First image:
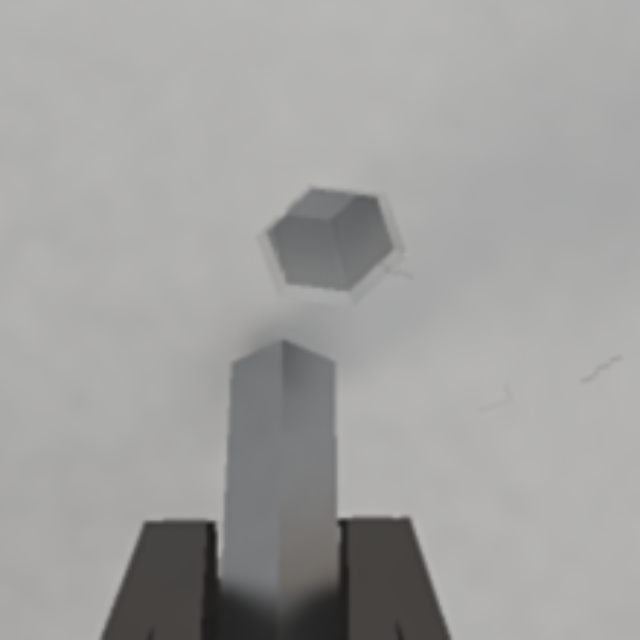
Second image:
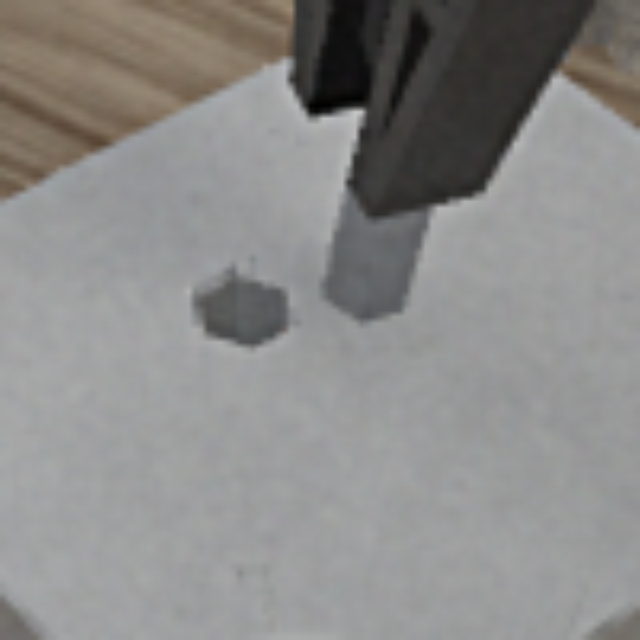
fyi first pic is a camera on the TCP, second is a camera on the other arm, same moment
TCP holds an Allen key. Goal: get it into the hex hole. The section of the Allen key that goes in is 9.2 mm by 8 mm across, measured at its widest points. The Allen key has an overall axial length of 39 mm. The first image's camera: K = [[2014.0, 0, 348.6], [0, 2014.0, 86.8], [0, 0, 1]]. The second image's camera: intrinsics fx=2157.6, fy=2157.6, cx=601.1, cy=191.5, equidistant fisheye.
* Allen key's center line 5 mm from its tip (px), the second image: (372, 257)
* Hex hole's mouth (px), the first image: (332, 246)
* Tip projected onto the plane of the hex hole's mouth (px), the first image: (281, 366)
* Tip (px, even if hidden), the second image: (363, 290)
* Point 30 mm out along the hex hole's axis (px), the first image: (398, 510)

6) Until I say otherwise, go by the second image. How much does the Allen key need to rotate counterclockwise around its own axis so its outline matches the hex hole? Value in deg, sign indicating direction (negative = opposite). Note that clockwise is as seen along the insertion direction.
15

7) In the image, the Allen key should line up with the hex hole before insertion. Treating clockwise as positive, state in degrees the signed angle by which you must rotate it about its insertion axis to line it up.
-15°

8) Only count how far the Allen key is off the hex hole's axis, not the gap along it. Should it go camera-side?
Yes.

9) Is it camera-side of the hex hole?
No.

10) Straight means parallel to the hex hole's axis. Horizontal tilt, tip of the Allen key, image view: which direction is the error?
Left

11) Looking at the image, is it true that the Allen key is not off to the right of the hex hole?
No

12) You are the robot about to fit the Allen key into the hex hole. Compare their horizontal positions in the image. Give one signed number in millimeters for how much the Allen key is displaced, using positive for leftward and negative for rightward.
-11.5 mm
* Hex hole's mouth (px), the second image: (245, 306)
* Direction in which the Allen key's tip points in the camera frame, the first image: [-0.01, -0.55, 0.83]

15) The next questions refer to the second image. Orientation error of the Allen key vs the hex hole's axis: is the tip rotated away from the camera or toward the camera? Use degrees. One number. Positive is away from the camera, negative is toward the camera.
5
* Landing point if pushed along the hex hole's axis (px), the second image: (362, 303)
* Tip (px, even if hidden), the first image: (284, 379)
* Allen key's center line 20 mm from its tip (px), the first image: (280, 575)
